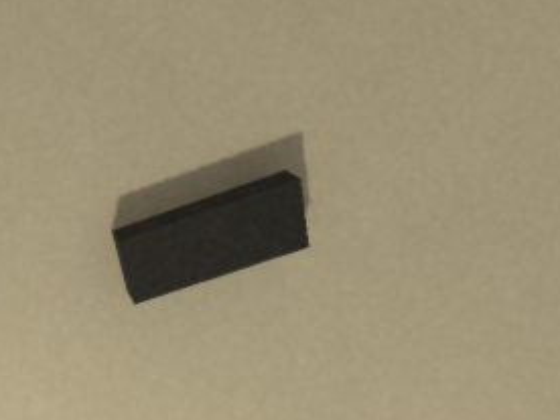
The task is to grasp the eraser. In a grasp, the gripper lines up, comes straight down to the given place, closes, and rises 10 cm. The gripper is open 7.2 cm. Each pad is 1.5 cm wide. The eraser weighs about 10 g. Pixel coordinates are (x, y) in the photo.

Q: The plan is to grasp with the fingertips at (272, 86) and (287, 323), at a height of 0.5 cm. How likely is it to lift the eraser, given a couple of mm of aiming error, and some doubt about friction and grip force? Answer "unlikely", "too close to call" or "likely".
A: likely
